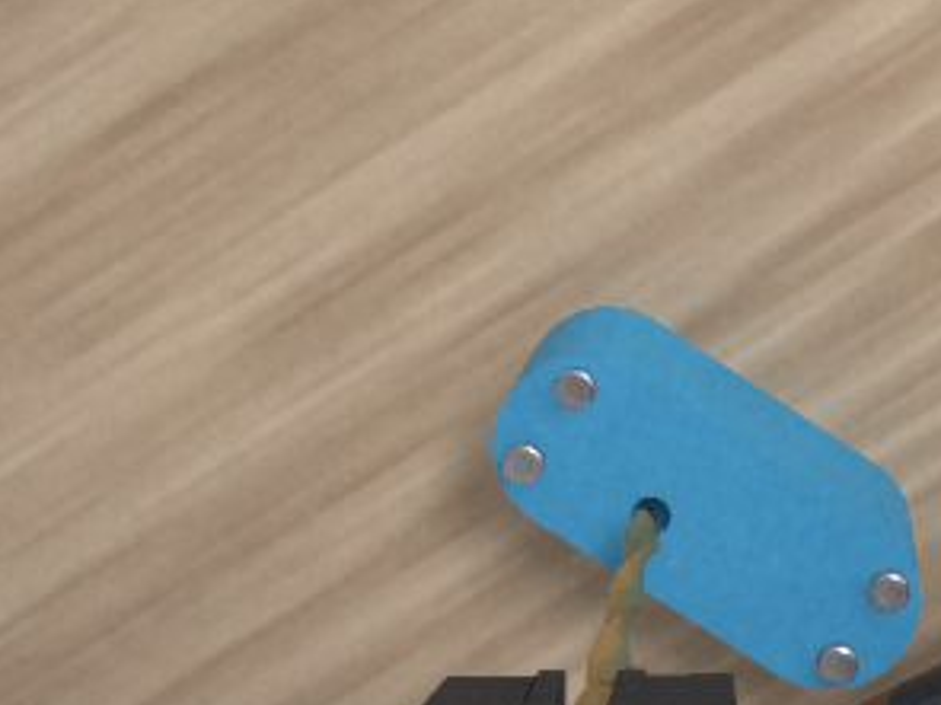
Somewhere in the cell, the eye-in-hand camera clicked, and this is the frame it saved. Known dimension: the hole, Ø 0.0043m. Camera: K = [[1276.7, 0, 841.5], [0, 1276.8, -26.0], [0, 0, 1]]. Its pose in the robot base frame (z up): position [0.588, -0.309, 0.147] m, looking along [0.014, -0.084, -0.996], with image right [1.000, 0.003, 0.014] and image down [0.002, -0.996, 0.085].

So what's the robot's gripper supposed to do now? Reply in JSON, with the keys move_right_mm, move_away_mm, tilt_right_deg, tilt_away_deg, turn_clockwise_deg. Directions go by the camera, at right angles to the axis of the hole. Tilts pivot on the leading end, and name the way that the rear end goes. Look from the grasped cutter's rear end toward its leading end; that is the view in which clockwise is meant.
{"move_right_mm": 0.1, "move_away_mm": 0.0, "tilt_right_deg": 0, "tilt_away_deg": 0, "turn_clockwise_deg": 0}
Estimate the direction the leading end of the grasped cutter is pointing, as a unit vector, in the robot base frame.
[0.00, 0.00, -1.00]
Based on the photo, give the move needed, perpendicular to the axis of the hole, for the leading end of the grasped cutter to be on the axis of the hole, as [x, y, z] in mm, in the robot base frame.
[0.1, 0.0, 0.0]
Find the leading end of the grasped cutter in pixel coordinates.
[647, 526]
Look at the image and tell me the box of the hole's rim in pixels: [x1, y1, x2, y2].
[630, 496, 670, 535]
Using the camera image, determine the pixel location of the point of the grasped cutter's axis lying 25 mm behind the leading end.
[607, 676]
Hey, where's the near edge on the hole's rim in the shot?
[655, 497]
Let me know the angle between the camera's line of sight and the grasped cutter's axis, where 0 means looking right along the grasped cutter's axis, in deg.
29°
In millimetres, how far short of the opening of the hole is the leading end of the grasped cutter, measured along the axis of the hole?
2.2 mm
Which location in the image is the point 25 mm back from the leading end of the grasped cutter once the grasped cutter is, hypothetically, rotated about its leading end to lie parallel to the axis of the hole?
[606, 676]
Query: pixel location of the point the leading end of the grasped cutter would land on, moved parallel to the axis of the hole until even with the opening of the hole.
[649, 515]
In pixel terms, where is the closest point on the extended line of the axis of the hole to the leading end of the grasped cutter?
[647, 526]
